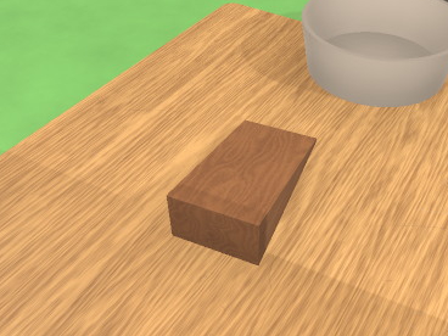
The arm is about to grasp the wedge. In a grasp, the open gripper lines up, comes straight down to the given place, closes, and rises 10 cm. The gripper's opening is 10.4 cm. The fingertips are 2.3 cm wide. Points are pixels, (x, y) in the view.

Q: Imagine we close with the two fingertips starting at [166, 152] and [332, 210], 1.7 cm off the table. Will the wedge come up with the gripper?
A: Yes
